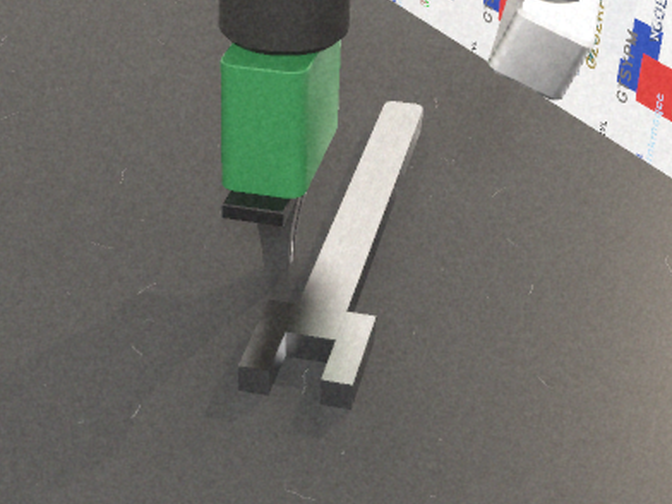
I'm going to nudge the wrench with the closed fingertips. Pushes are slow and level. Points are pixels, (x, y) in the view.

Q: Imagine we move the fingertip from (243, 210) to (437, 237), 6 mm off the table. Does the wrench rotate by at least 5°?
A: Yes.
